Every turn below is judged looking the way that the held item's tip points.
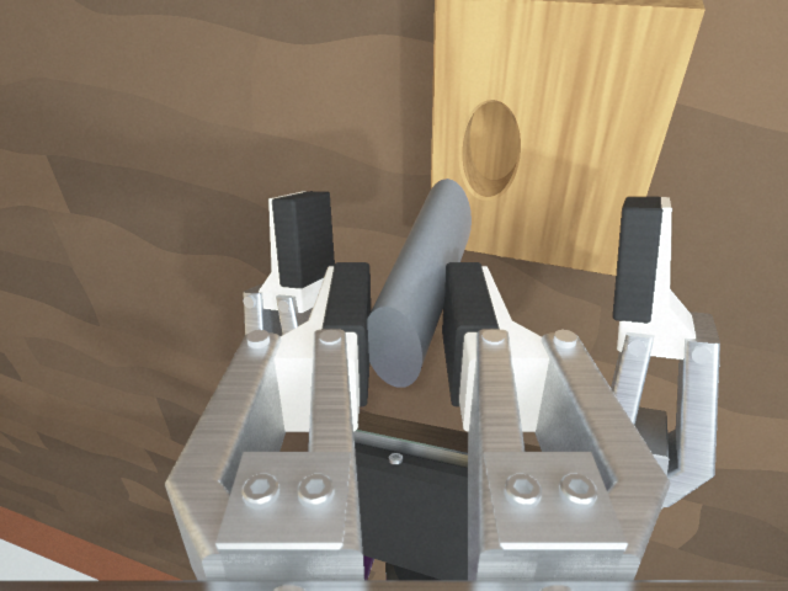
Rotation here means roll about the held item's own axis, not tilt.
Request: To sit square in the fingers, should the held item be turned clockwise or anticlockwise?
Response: Clockwise
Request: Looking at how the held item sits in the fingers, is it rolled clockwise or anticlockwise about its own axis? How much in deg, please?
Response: 3° anticlockwise
